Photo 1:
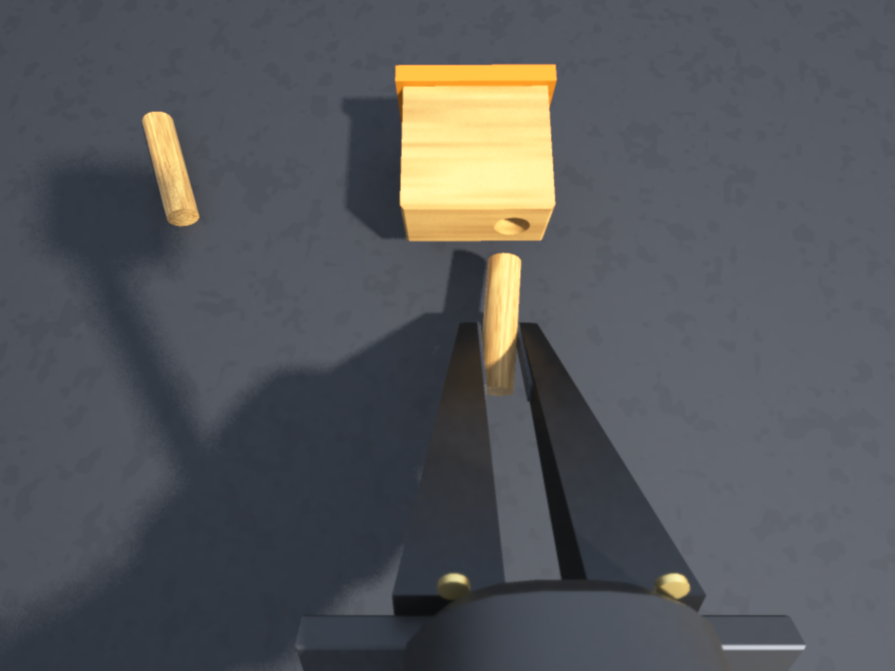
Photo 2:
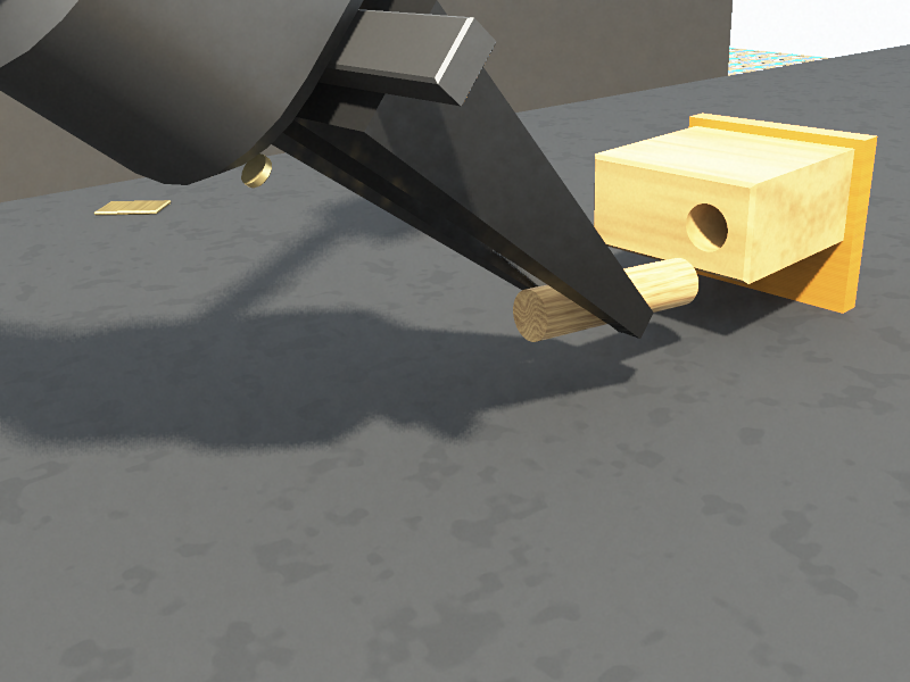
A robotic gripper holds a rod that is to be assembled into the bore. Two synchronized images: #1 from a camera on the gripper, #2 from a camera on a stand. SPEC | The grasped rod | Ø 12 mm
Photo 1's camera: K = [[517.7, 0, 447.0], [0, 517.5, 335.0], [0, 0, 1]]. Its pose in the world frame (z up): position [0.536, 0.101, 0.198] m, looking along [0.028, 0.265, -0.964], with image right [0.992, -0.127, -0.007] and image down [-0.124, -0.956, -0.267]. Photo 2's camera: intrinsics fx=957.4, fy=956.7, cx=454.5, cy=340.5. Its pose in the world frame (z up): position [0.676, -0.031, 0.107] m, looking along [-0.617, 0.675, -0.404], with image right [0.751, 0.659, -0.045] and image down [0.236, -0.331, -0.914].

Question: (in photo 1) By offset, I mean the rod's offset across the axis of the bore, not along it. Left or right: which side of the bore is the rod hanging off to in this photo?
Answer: left

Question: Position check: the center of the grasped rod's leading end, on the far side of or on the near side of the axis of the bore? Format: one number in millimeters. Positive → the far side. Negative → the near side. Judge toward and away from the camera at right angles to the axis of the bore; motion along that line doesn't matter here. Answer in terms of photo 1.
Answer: 12.3

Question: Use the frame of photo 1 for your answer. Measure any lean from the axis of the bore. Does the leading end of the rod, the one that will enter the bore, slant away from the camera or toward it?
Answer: away

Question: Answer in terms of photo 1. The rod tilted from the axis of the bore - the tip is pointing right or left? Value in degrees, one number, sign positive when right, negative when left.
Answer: 5

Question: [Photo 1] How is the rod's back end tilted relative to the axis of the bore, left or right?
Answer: Left
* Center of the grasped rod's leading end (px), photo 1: [504, 261]
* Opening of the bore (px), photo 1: [512, 226]
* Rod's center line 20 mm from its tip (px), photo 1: [501, 311]
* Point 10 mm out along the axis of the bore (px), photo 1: [513, 252]
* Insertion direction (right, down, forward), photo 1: [0.00, -0.96, 0.27]
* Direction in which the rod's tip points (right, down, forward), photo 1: [0.10, -0.93, 0.35]
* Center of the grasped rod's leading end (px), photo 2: [679, 281]
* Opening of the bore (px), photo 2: [706, 227]
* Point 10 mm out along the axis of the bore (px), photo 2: [682, 237]
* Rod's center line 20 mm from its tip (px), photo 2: [623, 294]
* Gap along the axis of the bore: 7.7 mm
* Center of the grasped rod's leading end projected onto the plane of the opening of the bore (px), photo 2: [698, 273]
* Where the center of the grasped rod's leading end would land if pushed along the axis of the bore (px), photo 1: [503, 242]

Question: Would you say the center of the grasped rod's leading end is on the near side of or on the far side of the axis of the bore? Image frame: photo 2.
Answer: Far side
